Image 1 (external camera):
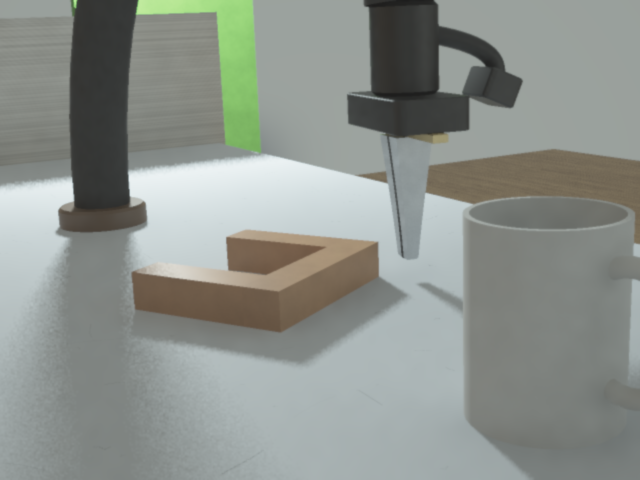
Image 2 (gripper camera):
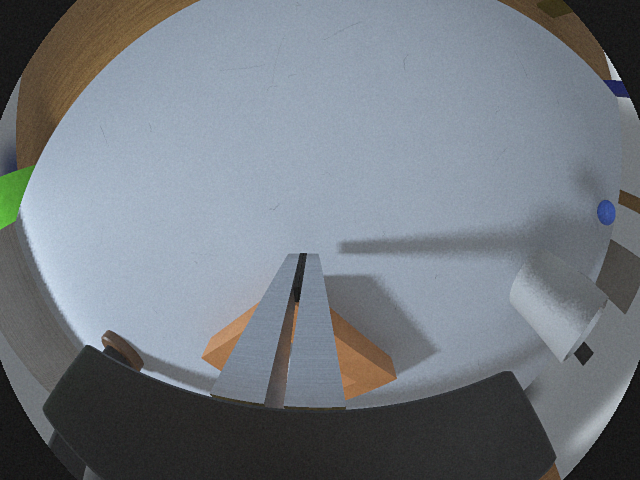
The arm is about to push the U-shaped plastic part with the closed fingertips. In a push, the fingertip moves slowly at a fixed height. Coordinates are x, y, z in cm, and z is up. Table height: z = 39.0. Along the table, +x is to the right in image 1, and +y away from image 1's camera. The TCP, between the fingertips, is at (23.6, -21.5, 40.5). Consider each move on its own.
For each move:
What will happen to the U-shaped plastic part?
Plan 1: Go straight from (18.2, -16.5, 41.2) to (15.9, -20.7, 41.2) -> It slides along with almost no turn.
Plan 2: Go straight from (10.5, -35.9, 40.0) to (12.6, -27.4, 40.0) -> It slides along with almost no turn.
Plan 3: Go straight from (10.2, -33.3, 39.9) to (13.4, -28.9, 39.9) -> It slides, and turns counterclockwise by about 10° (seen from above).
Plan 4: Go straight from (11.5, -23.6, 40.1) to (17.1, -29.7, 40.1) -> It slides along with almost no turn.
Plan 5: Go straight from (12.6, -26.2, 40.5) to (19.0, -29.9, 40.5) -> It slides, and turns counterclockwise by about 20° (seen from above).
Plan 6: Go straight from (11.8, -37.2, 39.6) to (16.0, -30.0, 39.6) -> It slides, and turns counterclockwise by about 15° (seen from above).
